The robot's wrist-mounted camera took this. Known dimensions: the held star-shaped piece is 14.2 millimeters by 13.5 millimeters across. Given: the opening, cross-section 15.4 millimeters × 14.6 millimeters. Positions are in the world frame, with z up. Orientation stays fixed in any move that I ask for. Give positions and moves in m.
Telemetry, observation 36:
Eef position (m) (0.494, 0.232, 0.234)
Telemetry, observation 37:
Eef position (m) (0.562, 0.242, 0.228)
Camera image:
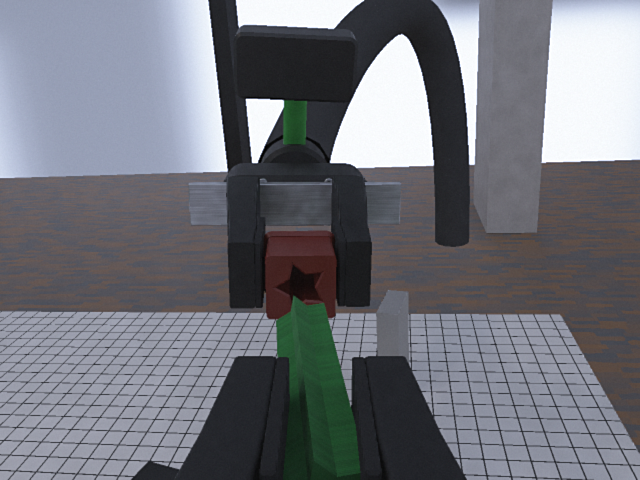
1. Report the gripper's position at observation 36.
(0.494, 0.232, 0.234)
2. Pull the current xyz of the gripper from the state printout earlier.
(0.562, 0.242, 0.228)
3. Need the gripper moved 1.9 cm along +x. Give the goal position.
(0.581, 0.242, 0.228)
